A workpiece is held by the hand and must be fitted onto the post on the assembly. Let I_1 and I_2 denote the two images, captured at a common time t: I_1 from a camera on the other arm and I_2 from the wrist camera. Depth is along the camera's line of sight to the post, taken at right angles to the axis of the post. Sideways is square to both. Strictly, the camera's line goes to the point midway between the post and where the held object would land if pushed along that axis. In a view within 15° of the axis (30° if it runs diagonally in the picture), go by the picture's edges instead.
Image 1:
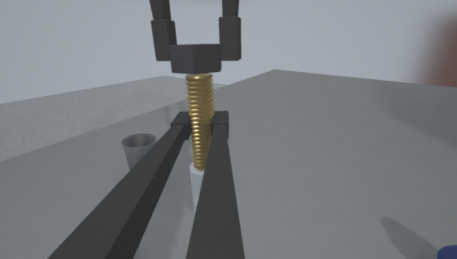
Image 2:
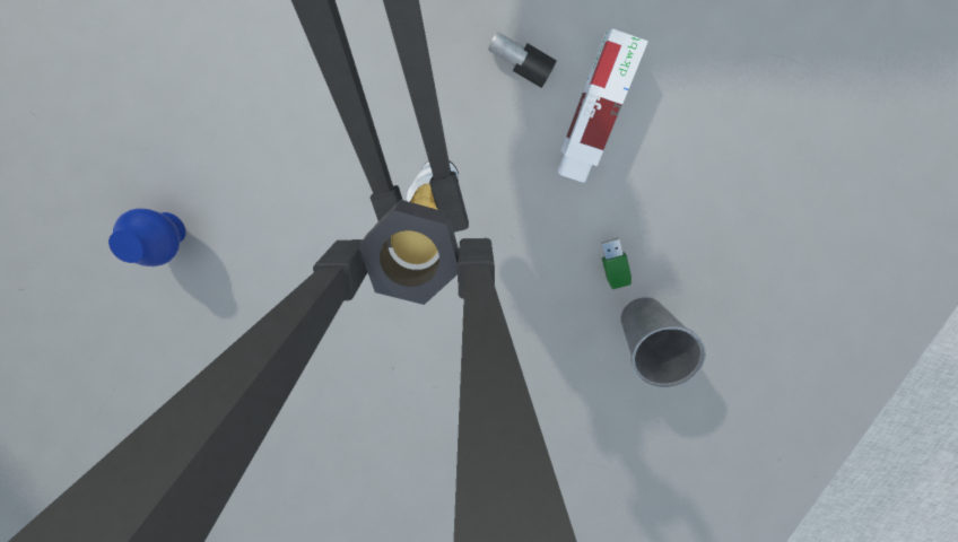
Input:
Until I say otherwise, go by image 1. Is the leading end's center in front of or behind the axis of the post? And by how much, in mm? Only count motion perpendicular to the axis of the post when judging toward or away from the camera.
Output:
0 mm
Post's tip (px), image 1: (199, 74)
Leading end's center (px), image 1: (198, 70)
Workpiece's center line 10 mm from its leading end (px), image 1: (196, 51)
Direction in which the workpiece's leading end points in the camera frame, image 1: [0.02, 0.93, 0.37]
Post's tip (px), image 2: (415, 242)
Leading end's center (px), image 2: (415, 244)
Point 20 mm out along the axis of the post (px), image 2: (406, 265)
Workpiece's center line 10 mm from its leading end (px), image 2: (411, 255)
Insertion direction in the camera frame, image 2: [-0.01, -0.35, 0.94]
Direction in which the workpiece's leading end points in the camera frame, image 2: [-0.01, -0.35, 0.94]
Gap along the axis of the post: 2 mm
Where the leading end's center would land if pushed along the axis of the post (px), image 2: (416, 241)
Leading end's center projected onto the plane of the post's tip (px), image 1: (198, 74)

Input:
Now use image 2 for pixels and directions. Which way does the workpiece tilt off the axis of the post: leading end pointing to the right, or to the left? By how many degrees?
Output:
0°
